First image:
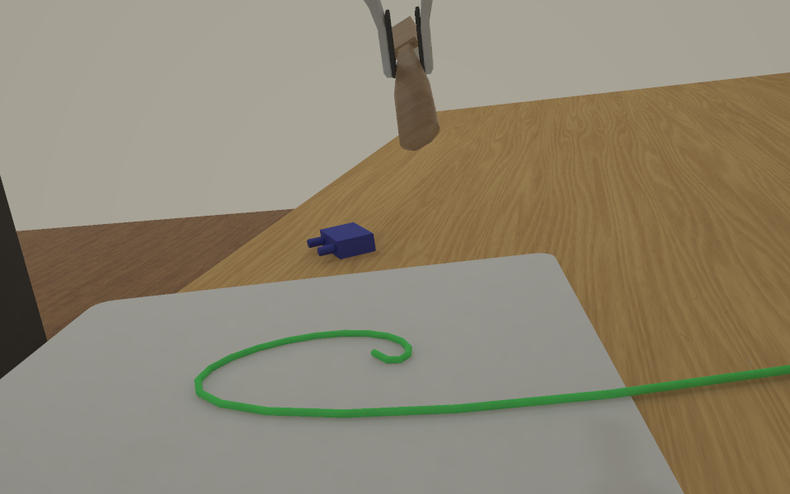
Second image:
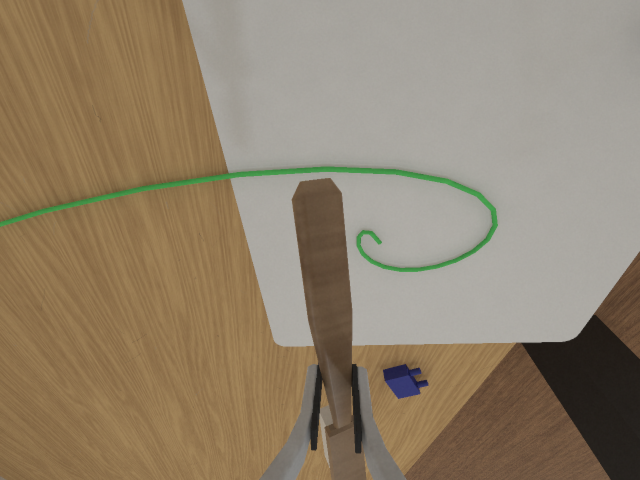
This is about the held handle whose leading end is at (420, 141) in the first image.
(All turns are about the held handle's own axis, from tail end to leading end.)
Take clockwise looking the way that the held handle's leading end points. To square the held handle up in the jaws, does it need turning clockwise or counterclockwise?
counterclockwise
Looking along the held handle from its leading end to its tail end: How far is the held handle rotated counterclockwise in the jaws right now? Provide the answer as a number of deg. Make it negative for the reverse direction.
25
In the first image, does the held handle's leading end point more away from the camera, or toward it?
toward
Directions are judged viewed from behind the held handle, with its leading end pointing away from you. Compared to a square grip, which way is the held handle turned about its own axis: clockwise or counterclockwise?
clockwise
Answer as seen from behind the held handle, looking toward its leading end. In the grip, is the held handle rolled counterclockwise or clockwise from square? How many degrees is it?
25° clockwise
